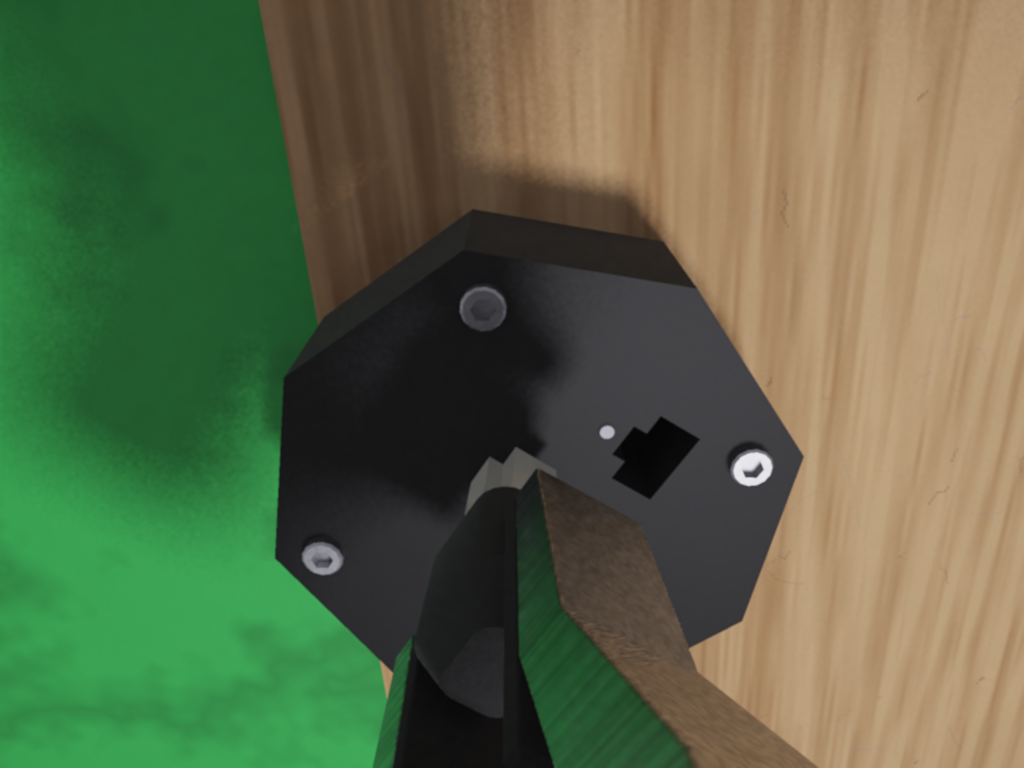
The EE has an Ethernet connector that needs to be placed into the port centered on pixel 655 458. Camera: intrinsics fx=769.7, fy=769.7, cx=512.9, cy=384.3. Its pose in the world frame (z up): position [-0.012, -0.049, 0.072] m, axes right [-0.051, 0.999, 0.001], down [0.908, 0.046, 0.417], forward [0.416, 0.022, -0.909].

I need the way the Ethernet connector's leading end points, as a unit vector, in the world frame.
[0.01, 0.05, -1.00]
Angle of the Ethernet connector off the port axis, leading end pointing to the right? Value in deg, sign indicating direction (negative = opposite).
+3
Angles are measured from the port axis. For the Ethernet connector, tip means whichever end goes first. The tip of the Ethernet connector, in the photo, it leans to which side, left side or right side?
right
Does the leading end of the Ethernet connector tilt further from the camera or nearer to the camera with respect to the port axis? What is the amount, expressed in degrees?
Further, 1°
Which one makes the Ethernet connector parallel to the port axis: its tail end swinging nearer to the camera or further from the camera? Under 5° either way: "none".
none
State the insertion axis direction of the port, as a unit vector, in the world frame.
[0.00, 0.00, -1.00]
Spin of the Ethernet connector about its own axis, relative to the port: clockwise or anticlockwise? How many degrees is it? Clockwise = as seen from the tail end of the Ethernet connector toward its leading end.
0°
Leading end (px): x=513, y=488
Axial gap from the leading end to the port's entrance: 4.2 mm
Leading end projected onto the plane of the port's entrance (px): x=513, y=472
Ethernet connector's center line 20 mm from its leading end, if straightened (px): x=514, y=580
